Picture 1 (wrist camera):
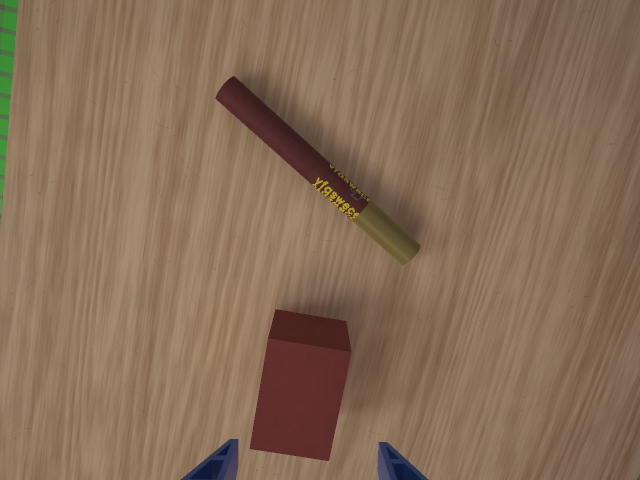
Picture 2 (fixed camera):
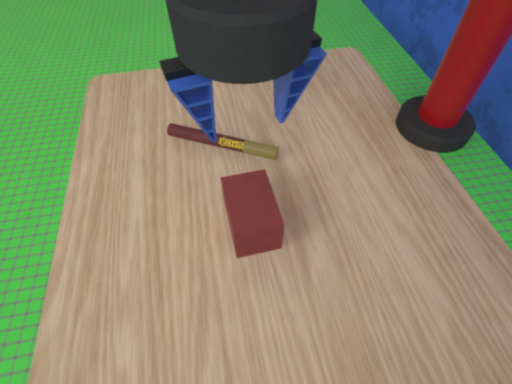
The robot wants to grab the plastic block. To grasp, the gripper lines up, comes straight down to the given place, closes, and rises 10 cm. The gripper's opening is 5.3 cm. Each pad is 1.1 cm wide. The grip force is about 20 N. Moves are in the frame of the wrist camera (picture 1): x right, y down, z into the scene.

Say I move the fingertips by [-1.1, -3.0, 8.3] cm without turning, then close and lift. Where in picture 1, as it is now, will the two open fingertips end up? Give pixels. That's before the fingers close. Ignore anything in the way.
[246, 329] and [339, 331]

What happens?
A finger hits the plastic block on the way in.
